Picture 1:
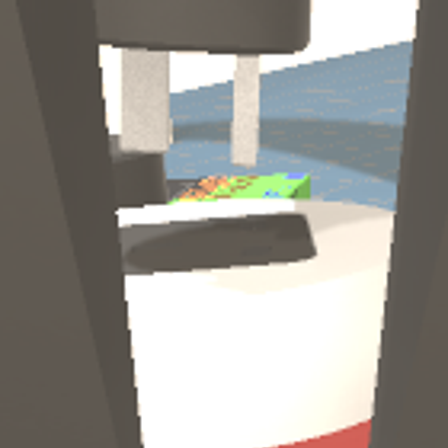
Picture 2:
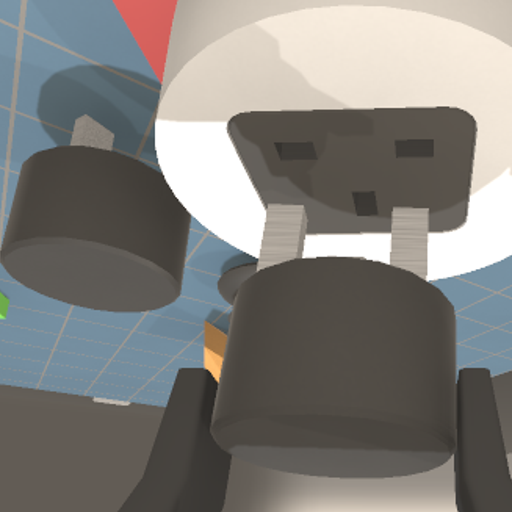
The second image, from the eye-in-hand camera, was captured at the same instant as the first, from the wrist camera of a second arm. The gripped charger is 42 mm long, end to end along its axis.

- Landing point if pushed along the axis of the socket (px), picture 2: [356, 183]
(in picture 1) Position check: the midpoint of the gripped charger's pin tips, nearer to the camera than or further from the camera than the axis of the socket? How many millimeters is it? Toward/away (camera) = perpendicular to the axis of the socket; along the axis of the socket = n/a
Further, 1 mm
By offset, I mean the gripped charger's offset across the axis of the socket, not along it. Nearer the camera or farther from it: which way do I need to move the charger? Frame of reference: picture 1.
Nearer the camera.
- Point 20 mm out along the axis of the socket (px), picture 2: [358, 271]
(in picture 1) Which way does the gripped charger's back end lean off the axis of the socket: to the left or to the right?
Right
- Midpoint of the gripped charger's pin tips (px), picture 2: [354, 244]
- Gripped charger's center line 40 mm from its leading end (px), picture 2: [336, 442]
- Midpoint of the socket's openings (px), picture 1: [199, 242]
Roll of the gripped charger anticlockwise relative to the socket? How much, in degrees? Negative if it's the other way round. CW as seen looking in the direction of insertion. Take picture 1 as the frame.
-2
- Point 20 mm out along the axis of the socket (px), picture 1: [188, 114]
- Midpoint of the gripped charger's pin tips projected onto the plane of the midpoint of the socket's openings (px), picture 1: [196, 241]
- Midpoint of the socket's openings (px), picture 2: [361, 182]
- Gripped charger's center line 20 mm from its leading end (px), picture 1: [191, 17]
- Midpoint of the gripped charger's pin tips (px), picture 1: [189, 153]
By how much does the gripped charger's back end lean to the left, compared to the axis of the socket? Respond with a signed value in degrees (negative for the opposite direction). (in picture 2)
3
